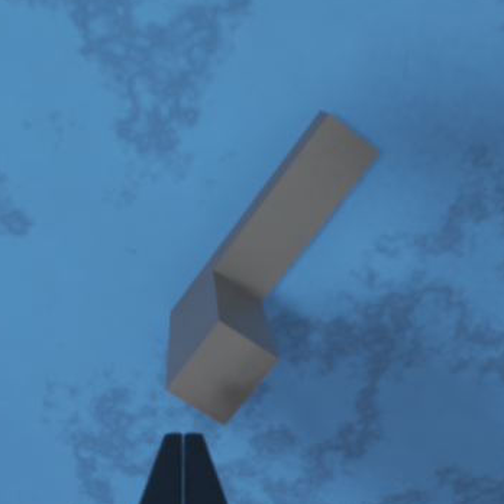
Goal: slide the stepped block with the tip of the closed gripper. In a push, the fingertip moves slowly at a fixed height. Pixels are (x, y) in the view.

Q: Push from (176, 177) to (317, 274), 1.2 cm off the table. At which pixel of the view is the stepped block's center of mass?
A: (245, 284)

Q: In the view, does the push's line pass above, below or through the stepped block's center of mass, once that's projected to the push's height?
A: Above it

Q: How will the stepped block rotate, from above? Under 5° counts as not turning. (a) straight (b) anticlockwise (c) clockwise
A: c
